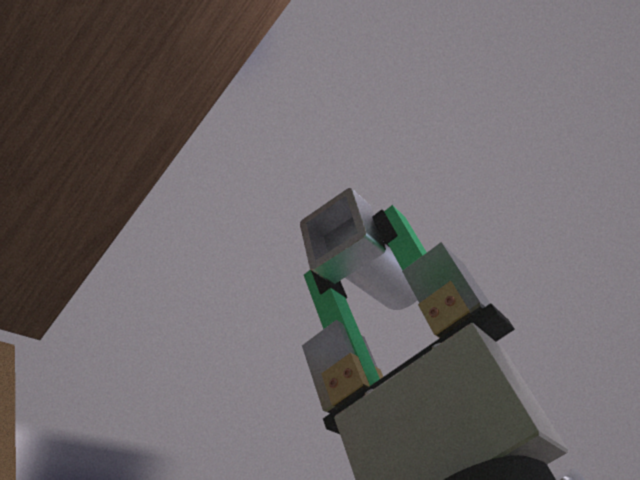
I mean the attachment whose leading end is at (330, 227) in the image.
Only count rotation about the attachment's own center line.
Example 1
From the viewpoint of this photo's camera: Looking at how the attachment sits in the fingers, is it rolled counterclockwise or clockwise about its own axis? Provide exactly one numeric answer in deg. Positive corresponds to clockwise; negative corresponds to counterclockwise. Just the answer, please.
7
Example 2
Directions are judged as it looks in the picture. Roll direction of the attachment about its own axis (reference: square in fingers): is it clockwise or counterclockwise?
Clockwise
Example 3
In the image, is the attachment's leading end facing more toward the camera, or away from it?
Toward
